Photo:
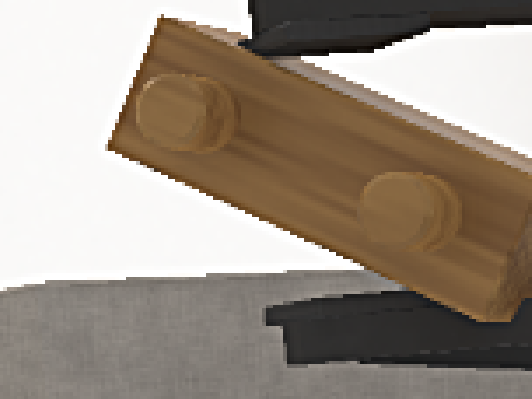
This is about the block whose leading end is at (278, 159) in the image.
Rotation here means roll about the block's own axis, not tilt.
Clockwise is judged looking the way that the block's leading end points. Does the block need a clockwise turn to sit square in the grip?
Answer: Yes

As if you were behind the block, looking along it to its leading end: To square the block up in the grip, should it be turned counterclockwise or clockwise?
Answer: Clockwise

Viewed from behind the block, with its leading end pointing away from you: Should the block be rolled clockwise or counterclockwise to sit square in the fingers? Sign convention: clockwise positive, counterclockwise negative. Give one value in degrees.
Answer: 31

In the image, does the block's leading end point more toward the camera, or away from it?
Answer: Toward
